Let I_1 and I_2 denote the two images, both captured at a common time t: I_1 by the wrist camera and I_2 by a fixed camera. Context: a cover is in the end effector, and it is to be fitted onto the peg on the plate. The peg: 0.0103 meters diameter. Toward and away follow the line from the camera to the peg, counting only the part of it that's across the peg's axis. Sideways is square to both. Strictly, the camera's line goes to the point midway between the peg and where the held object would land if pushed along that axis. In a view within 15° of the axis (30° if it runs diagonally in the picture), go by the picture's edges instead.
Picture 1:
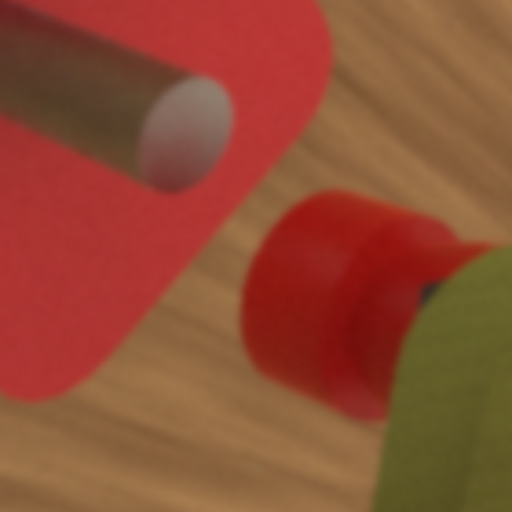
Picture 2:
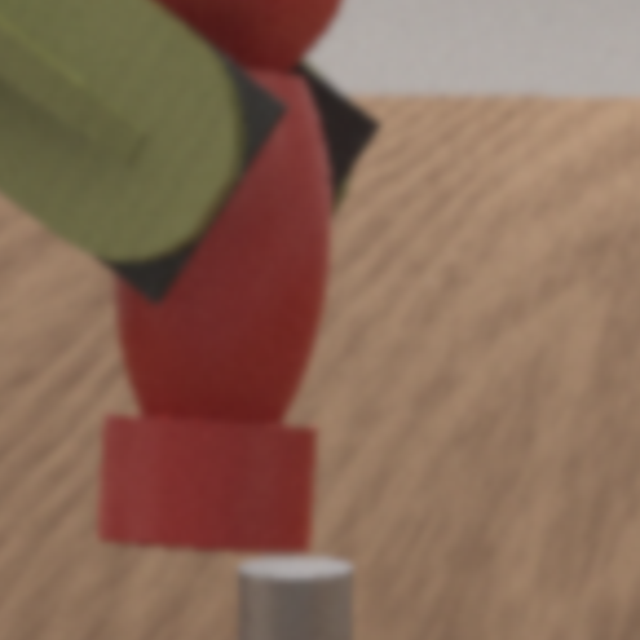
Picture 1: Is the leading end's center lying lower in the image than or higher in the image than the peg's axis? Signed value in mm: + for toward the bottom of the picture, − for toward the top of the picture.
7.1

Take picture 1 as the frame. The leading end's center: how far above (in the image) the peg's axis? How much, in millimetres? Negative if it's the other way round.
-7.1

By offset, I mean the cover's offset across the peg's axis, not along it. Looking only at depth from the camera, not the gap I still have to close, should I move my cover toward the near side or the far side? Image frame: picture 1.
Toward the near side.

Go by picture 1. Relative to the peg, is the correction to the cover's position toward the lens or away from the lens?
Toward the lens

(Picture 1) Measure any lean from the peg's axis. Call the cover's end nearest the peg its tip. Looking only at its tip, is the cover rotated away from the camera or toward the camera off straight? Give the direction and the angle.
Away from the camera, 8°

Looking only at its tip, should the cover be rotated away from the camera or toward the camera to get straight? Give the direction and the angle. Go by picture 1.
Toward the camera, 8°

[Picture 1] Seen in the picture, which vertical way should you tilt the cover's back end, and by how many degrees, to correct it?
Down, 4°

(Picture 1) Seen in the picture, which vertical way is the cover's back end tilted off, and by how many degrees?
Up, 4°
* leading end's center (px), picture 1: (316, 286)
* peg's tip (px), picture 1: (186, 135)
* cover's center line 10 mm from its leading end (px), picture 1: (392, 315)
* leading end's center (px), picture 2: (203, 547)
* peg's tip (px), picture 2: (295, 567)
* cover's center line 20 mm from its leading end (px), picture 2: (217, 314)
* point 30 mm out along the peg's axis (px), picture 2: (293, 234)
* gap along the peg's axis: 5.3 mm
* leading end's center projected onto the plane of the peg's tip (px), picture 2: (204, 607)
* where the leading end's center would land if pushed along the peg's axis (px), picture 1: (276, 266)

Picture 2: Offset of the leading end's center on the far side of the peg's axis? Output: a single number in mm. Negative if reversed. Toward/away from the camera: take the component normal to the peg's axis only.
-19.0
